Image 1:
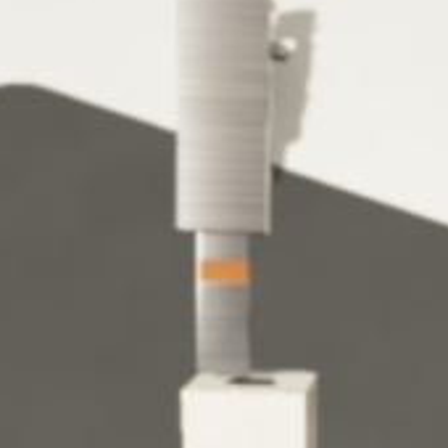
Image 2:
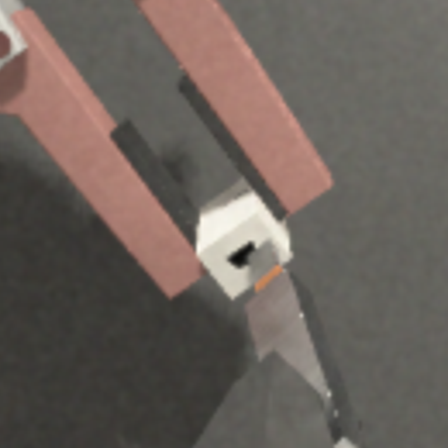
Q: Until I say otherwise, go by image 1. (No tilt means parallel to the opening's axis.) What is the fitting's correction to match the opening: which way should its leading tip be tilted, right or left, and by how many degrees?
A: Right, 2 degrees
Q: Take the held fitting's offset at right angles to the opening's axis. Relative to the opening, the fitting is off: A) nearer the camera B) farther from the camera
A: B
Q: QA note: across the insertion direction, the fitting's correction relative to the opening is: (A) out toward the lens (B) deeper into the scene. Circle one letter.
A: A
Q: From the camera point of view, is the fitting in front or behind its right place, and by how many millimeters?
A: Behind, 1.6 mm
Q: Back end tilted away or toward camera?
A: away
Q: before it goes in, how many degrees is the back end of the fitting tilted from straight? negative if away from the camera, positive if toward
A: -12°
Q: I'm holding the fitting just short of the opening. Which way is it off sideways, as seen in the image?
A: Left.
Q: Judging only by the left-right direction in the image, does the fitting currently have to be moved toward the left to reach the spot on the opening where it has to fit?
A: No
